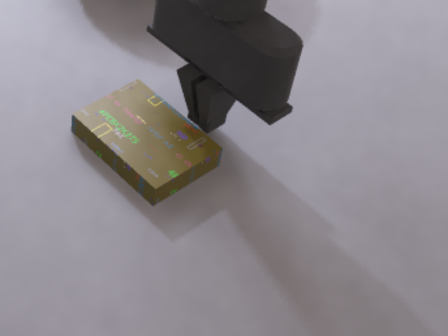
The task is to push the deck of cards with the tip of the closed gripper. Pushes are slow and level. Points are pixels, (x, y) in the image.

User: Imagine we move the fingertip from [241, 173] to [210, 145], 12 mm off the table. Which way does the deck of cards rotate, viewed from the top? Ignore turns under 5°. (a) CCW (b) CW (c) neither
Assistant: a
